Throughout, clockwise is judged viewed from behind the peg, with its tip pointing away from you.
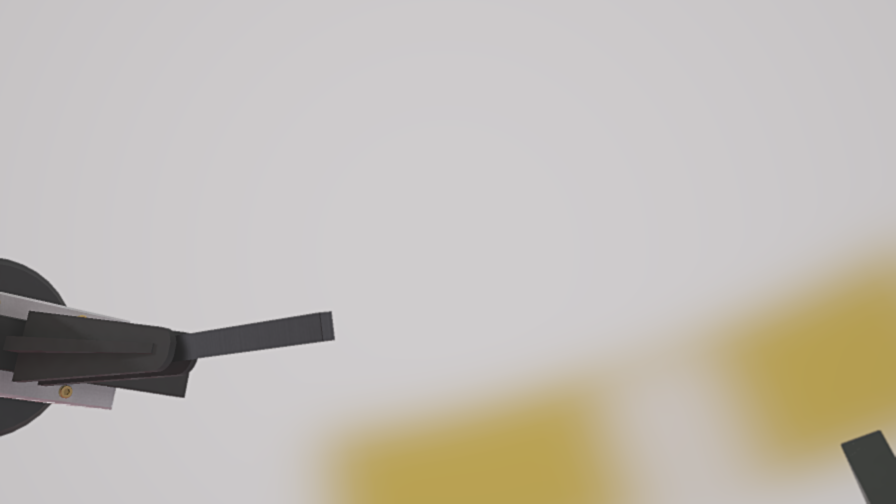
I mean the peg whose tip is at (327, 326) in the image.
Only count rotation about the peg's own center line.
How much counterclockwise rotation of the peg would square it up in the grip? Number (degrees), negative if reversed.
16
